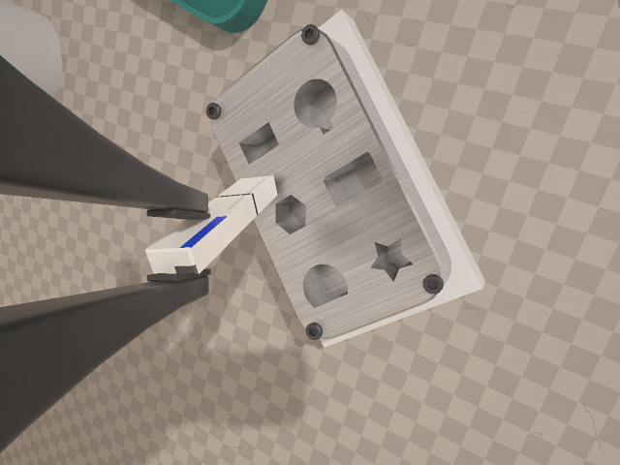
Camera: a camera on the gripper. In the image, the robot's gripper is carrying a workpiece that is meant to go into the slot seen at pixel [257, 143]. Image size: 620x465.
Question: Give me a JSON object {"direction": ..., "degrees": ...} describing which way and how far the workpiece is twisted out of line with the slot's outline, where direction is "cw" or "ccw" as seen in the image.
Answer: {"direction": "cw", "degrees": 24}
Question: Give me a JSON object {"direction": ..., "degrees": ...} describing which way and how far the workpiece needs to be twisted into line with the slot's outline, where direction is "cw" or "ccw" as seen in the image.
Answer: {"direction": "ccw", "degrees": 24}
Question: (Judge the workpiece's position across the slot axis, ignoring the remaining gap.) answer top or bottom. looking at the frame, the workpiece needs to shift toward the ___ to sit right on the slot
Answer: top
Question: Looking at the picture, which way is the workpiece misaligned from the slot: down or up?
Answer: Down
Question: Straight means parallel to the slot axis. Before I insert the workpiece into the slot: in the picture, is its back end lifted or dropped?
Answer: Dropped
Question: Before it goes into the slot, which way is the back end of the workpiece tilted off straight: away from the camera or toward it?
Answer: The back end is tilted 11° toward the camera.
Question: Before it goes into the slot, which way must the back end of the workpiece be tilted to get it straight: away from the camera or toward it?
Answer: The back end must be tilted 11° away from the camera.
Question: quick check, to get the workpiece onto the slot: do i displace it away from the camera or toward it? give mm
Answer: away from the camera, 4.0 mm
